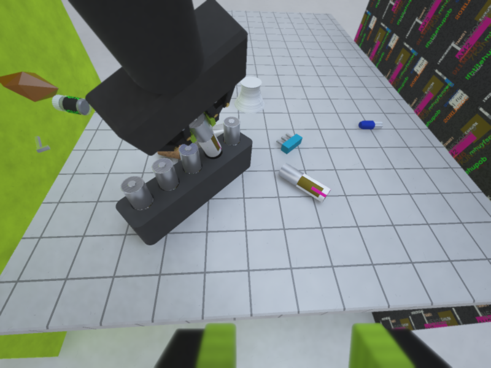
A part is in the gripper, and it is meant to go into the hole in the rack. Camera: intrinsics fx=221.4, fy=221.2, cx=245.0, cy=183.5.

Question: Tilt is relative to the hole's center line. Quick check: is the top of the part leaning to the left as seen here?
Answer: Yes.
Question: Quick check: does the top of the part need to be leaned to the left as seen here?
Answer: No.
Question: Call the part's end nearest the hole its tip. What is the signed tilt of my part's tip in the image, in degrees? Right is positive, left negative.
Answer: 12°
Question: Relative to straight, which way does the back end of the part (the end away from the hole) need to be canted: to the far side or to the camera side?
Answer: Far side
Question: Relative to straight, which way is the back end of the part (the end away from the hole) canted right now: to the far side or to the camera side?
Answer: Camera side
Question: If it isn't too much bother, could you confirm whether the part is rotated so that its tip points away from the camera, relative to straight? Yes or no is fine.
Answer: Yes
